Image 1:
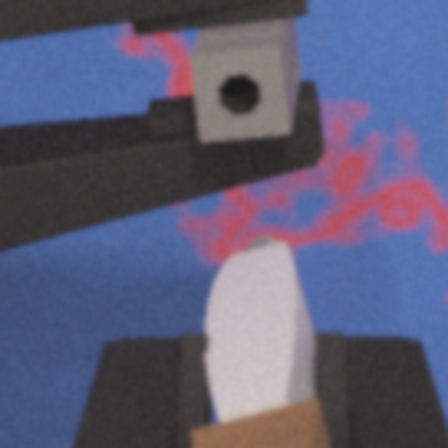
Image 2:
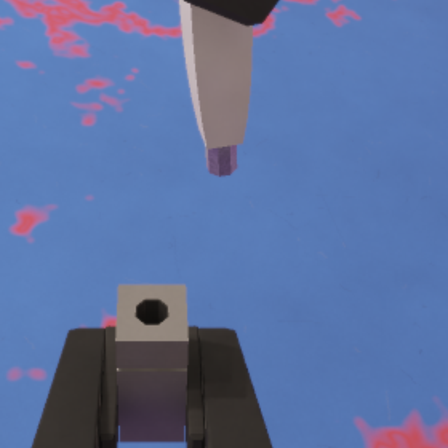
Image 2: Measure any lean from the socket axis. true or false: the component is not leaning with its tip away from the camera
true
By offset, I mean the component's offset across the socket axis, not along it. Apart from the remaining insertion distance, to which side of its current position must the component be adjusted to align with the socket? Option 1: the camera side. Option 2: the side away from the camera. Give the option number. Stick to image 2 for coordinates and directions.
1
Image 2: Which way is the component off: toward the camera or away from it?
Away from the camera, 4 mm.
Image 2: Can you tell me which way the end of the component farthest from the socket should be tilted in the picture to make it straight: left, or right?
Right
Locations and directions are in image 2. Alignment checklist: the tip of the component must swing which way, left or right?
left
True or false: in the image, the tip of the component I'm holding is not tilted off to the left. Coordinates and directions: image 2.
True
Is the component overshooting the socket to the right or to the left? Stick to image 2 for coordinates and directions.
right
